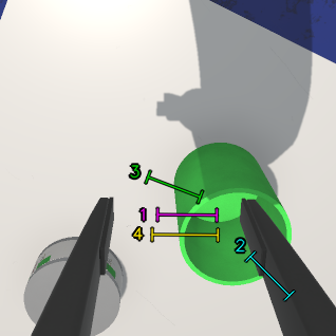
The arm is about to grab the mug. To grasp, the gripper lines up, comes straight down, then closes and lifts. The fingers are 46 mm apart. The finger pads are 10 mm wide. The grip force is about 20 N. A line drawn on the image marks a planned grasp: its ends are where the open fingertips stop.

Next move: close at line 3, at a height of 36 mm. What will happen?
It's held firmly, and lifts cleanly.
